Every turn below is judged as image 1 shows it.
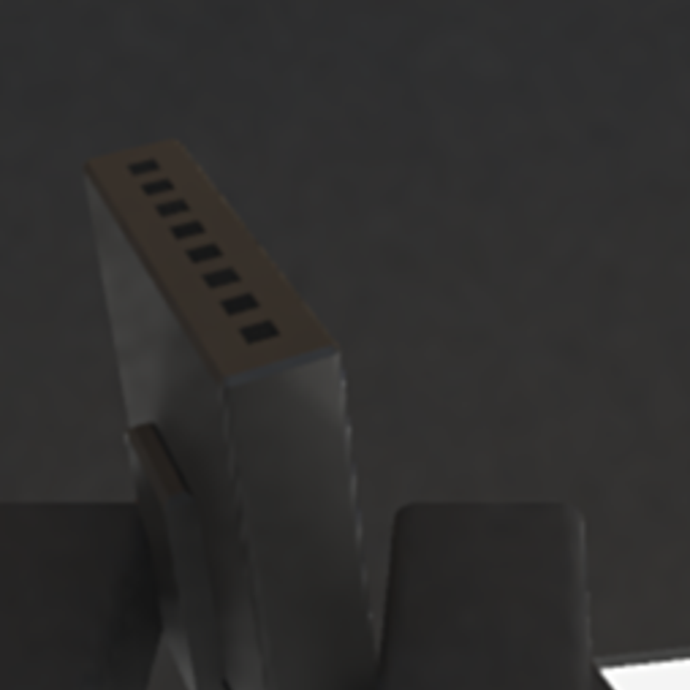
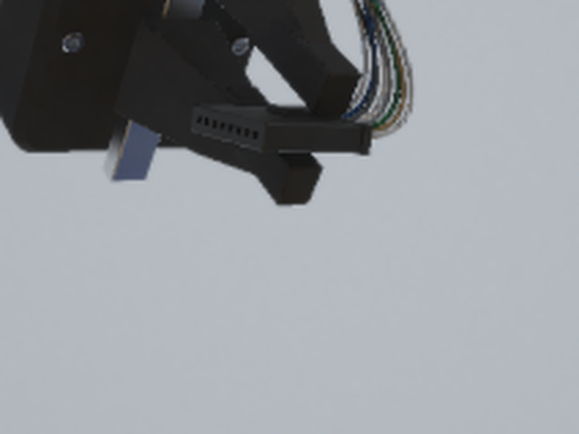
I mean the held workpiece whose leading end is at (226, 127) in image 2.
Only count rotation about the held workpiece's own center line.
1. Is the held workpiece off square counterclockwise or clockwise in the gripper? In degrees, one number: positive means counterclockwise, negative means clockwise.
+26.6
